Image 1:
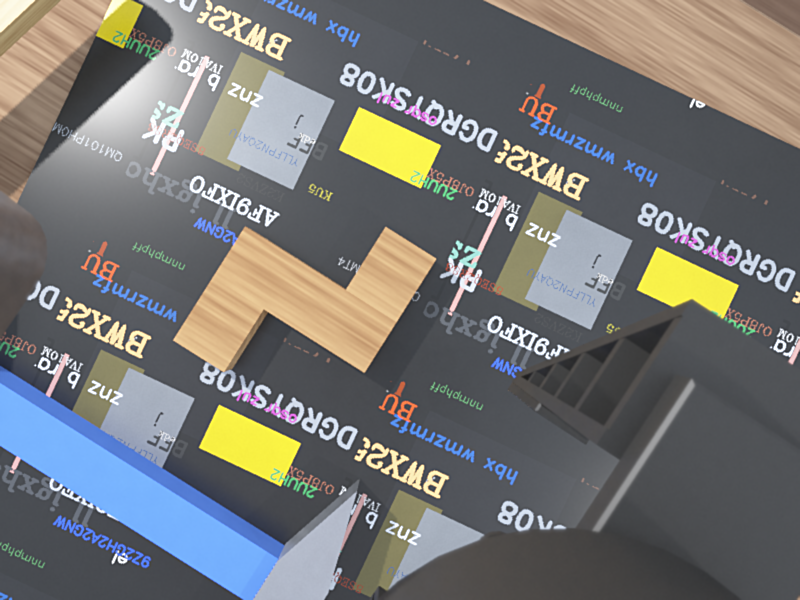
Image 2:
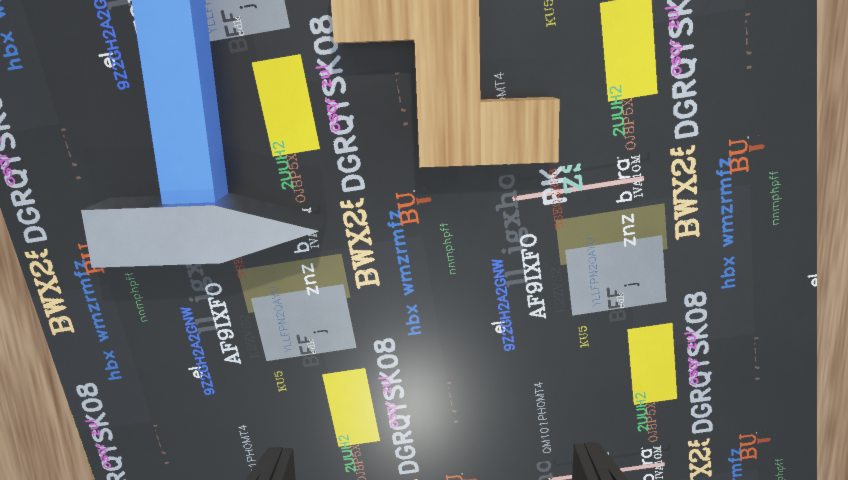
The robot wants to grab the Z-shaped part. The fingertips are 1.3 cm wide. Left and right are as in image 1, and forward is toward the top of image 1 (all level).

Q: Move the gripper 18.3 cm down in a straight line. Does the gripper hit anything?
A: No.
